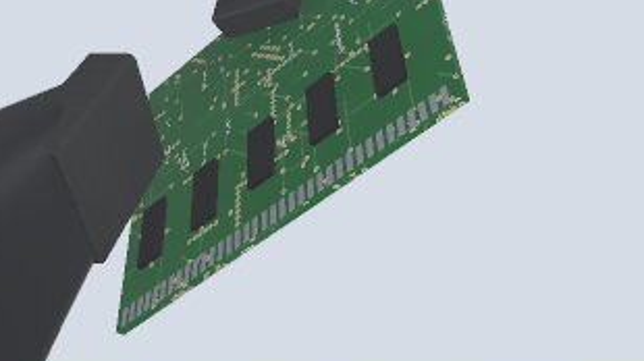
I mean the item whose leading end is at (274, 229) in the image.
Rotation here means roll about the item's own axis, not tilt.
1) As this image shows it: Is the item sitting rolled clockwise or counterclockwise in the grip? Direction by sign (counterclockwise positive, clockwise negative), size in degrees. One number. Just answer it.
15.8

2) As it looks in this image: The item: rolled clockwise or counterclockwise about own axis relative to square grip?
Counterclockwise

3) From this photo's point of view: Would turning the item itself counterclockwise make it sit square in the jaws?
No
